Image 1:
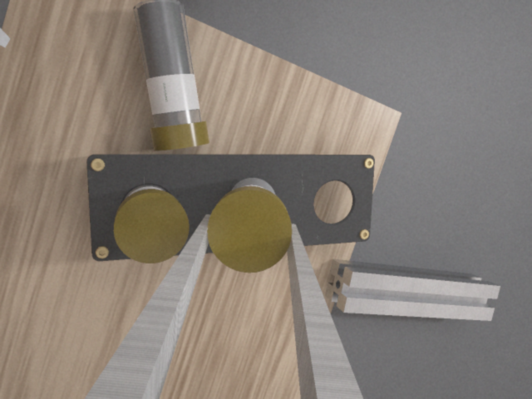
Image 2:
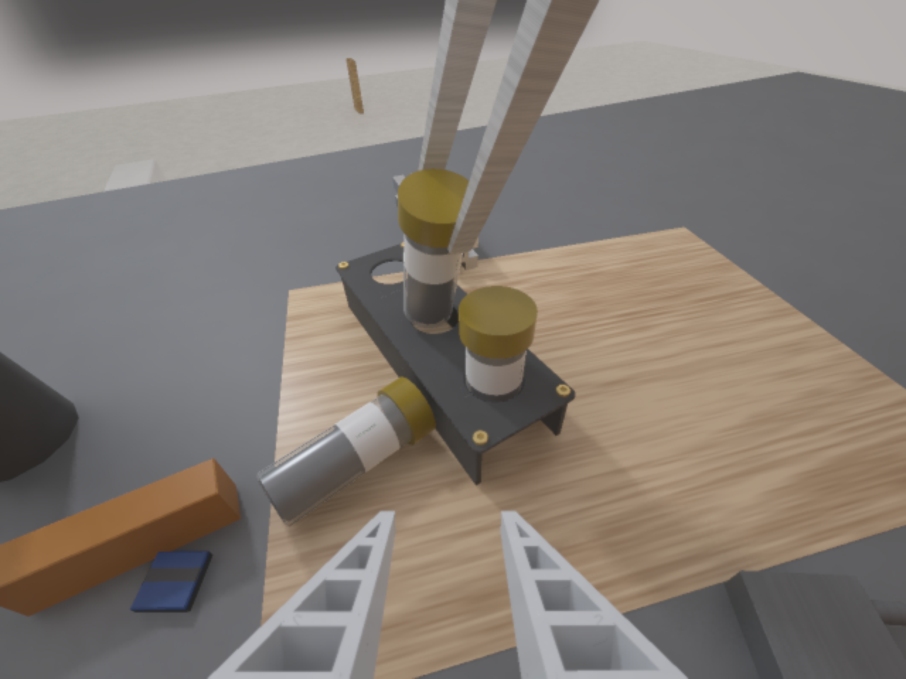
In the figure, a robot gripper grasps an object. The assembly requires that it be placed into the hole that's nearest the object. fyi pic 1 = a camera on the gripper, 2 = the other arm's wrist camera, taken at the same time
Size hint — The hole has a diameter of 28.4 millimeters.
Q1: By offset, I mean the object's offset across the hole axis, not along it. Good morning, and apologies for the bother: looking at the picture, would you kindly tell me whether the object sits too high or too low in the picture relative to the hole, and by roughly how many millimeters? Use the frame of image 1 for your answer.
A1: Too high, by 4.3 mm
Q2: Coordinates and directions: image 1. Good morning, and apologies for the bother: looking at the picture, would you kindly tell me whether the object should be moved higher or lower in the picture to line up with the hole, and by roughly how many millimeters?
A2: Lower, by 4.3 mm
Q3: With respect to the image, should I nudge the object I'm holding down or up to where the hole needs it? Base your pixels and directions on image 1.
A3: down
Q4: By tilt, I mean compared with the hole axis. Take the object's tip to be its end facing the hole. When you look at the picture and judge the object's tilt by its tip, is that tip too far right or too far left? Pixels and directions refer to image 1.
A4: The tip is too far right.
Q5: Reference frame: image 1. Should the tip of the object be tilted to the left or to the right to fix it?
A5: The tip should be tilted to the left.
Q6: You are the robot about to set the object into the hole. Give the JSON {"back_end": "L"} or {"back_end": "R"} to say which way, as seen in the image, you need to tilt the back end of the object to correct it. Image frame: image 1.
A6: {"back_end": "R"}
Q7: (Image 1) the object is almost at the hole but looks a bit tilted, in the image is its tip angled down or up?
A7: its tip is angled down.
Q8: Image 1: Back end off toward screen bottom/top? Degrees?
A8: Toward screen top, 2°
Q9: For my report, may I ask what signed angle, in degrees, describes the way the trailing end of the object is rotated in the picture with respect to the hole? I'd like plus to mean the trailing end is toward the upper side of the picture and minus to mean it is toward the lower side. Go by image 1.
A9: +2°
